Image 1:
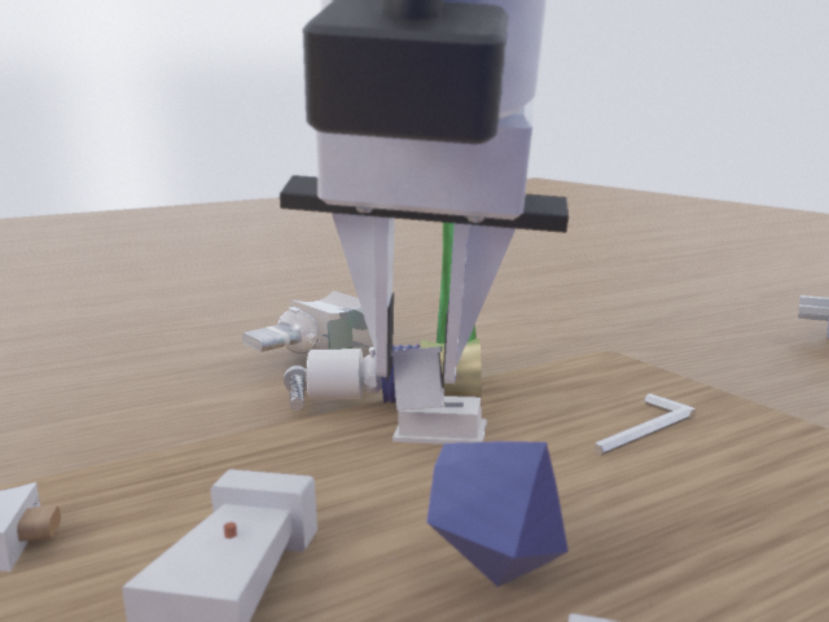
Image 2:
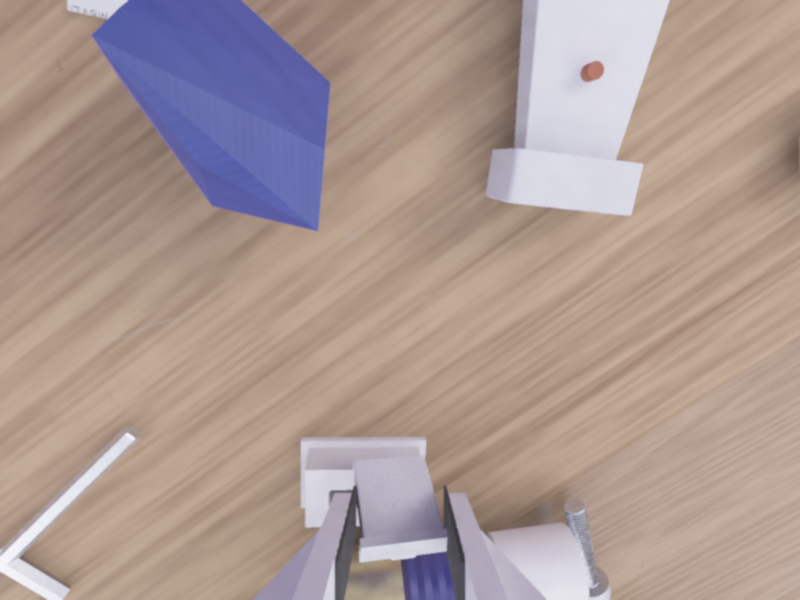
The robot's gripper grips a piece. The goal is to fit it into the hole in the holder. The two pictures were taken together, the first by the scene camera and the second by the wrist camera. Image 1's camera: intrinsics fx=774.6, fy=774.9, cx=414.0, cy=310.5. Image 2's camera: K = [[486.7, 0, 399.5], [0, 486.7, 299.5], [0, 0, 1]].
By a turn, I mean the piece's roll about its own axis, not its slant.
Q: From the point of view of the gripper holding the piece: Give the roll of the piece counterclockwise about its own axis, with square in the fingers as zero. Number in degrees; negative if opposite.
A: -6
